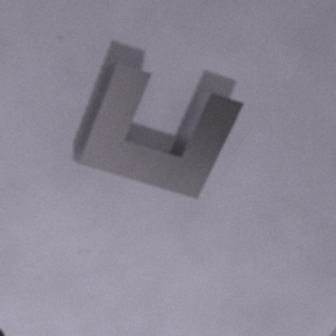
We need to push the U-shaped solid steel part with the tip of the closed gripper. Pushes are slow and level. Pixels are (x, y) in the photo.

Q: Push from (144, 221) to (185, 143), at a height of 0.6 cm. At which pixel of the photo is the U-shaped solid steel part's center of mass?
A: (150, 140)

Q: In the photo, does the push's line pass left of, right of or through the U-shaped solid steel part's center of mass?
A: Right of it

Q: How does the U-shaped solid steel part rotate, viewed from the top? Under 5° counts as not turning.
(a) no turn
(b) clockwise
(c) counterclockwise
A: c
